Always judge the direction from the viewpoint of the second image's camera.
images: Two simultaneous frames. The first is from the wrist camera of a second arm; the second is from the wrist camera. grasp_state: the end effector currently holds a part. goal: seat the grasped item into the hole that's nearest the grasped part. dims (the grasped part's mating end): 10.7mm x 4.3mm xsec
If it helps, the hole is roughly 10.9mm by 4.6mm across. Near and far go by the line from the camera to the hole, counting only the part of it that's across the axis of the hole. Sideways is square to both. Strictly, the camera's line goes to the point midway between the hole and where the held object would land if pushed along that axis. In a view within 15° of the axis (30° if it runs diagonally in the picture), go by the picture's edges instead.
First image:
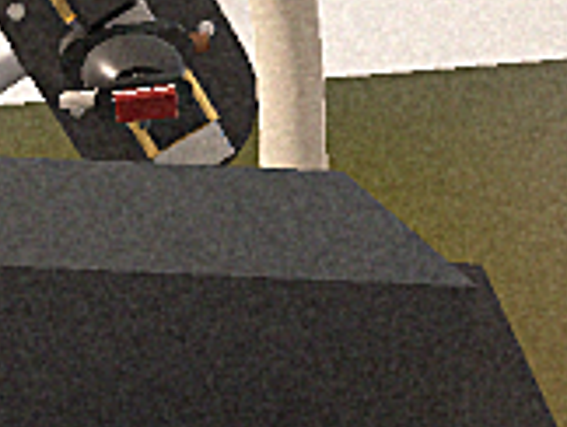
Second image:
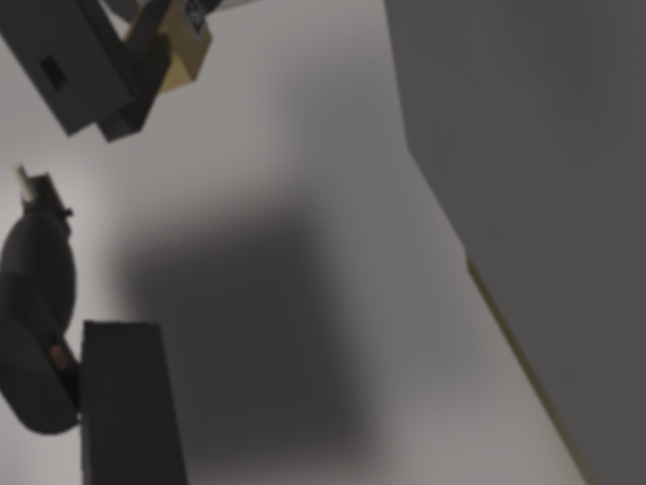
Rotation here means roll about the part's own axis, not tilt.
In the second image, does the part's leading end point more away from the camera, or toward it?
Away
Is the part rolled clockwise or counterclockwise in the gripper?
Counterclockwise
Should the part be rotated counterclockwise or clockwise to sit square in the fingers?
Clockwise
